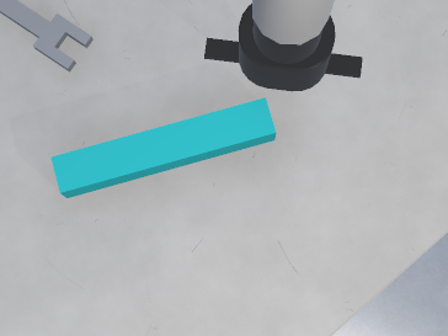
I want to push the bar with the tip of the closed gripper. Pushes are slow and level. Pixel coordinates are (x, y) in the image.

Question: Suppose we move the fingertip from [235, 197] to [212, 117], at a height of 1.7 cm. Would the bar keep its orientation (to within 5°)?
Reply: No.
